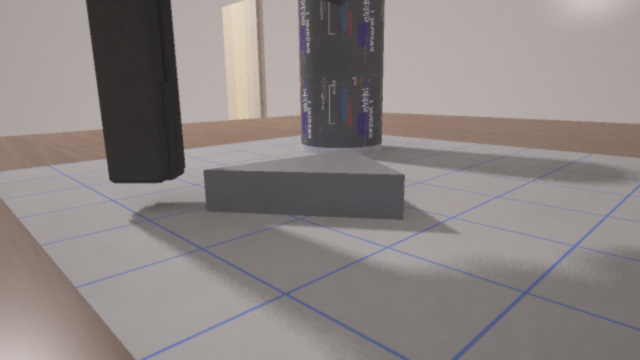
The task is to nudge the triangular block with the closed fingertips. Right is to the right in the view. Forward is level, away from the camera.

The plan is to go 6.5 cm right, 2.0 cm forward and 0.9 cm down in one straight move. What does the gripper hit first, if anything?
The triangular block
